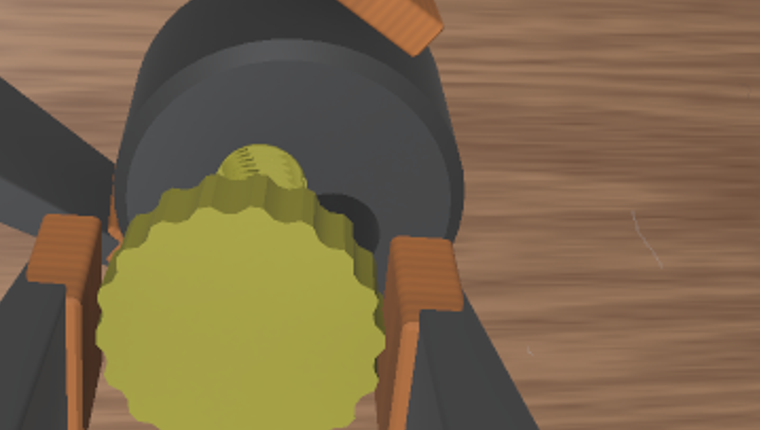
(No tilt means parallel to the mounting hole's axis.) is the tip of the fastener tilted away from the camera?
yes
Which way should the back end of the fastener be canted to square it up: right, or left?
It should be canted right.
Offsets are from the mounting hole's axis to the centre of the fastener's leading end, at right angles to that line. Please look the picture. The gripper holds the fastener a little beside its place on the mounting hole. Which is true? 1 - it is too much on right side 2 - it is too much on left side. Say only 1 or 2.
2
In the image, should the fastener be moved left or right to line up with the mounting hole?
Right
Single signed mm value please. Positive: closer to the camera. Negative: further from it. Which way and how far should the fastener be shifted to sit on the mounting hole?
-9
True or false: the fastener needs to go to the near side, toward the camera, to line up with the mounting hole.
False
